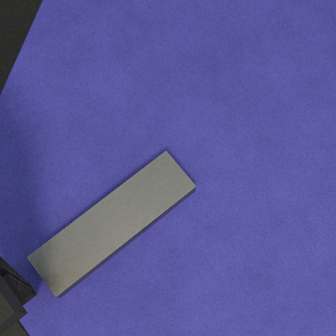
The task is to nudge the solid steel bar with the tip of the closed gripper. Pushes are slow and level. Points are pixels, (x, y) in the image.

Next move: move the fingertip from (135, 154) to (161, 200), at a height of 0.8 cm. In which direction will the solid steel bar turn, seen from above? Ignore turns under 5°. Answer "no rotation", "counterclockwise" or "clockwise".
clockwise
